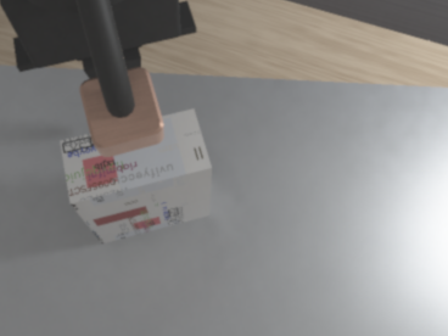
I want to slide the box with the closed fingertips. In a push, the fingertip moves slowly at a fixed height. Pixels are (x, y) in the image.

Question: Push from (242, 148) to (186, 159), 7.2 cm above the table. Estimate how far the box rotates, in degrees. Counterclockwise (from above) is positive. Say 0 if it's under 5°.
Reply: 0
